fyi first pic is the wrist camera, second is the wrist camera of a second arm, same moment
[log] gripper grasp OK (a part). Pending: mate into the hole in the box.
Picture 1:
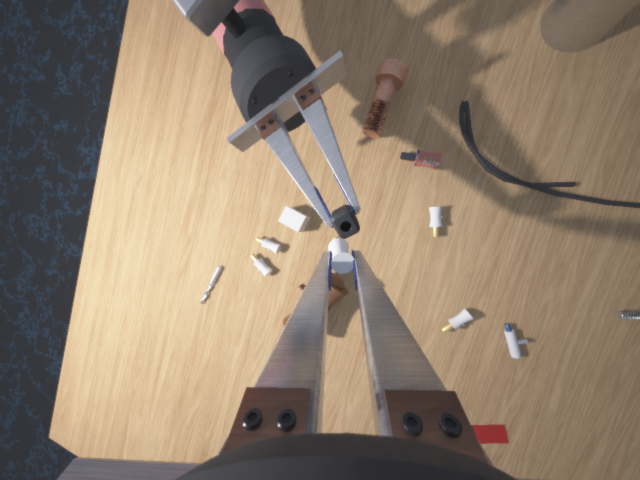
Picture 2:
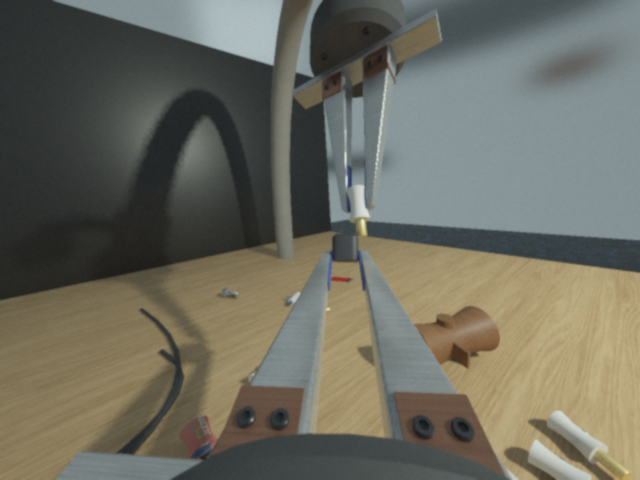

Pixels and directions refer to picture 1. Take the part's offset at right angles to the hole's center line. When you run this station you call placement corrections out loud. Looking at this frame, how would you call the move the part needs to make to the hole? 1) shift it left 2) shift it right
2
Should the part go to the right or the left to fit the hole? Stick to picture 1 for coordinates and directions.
It should go to the right.
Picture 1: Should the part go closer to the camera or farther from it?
Closer
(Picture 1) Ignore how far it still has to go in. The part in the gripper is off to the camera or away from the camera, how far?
Away from the camera, 9.8 mm.
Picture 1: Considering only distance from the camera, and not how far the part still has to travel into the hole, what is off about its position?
It is too far from the camera
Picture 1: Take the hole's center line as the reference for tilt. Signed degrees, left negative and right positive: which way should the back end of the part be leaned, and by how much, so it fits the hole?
-6°
